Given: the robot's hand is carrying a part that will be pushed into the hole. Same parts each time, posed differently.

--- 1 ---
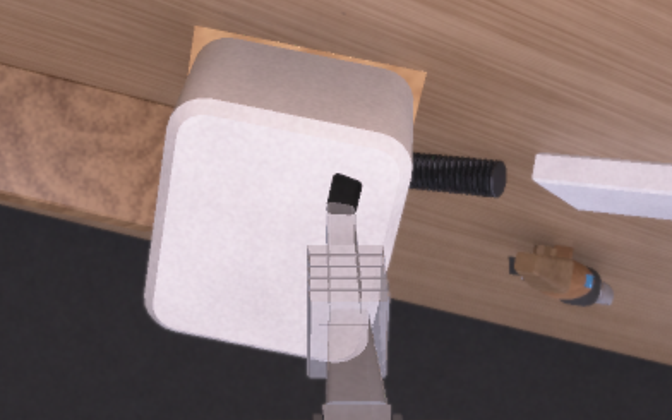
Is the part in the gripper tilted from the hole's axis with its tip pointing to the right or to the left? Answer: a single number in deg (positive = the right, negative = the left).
-5

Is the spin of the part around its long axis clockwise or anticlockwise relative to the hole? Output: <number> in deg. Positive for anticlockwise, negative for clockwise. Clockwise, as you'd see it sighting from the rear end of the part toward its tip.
10

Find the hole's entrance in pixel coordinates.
[344, 195]

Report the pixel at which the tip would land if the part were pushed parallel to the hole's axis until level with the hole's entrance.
[346, 167]

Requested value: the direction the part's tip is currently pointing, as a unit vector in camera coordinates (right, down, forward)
[0.00, -0.49, 0.87]

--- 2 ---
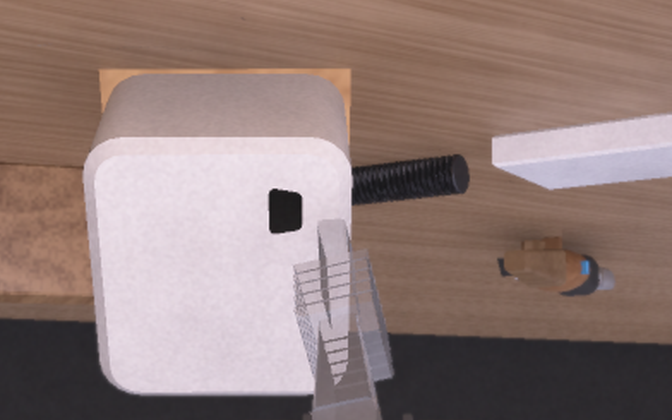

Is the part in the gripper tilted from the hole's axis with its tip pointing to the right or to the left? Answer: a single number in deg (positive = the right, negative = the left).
-1

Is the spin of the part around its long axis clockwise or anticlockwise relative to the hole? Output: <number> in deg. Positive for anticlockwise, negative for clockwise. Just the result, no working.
14

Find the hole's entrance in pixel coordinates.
[285, 211]

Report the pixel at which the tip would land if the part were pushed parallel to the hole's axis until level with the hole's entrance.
[334, 225]

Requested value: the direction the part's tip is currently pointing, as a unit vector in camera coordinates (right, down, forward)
[-0.01, -0.44, 0.90]

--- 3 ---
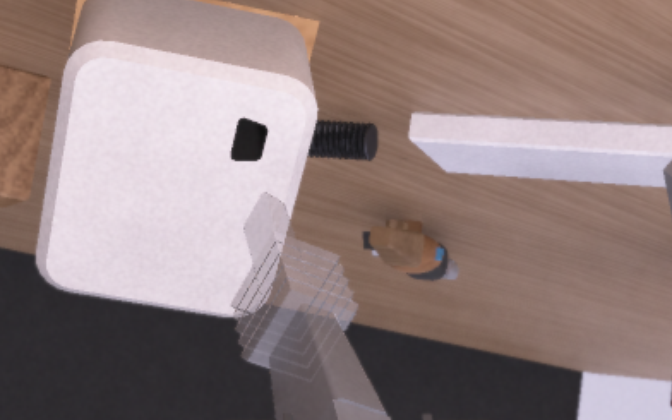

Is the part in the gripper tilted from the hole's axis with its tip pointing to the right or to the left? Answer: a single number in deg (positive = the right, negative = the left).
-6

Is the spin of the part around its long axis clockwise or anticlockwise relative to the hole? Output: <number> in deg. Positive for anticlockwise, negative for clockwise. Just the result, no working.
-15

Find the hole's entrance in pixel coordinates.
[249, 141]

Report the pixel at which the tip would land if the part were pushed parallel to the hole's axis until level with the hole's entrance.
[260, 156]

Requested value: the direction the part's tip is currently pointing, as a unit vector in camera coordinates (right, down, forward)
[-0.17, -0.51, 0.85]

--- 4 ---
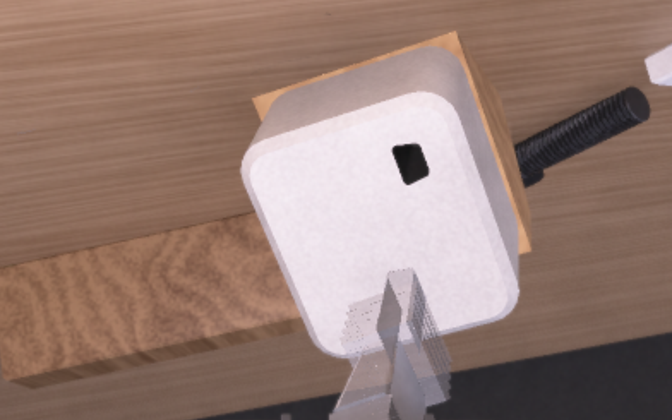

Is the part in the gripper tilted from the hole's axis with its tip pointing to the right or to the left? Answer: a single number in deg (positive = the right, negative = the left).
0

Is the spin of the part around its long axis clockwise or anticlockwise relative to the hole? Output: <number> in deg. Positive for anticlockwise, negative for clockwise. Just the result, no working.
3

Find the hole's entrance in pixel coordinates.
[411, 162]

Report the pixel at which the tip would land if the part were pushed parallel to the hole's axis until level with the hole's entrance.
[421, 201]

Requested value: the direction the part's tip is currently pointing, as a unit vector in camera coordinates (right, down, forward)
[0.14, -0.30, 0.94]

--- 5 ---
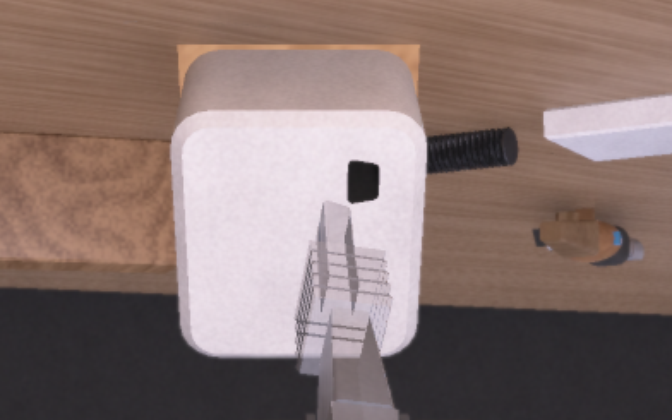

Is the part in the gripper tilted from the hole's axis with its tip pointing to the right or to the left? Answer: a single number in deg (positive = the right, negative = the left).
-1

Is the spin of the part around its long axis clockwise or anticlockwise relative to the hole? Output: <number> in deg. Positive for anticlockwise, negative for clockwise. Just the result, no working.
-9

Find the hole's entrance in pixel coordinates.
[363, 182]

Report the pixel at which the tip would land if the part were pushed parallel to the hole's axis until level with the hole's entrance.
[331, 180]

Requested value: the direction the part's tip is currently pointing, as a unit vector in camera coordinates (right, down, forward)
[-0.02, -0.49, 0.87]

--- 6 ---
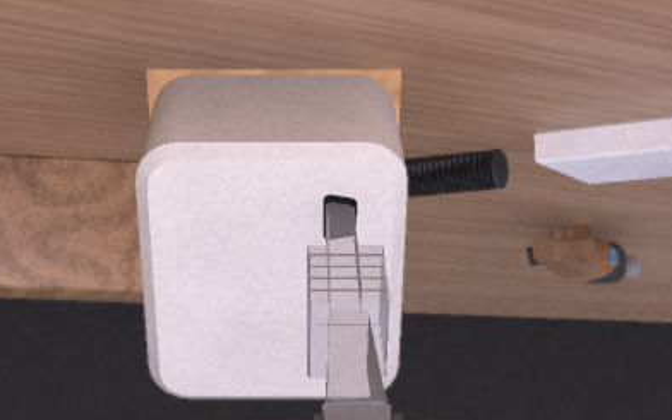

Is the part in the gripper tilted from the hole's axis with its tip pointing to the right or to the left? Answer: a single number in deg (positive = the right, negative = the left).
0

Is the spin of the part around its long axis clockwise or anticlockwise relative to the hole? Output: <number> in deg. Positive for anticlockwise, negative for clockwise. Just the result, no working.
0

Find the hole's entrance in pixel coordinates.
[339, 217]

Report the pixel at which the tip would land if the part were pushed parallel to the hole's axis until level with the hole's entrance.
[339, 217]

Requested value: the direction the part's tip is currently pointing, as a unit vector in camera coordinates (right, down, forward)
[0.00, -0.49, 0.87]
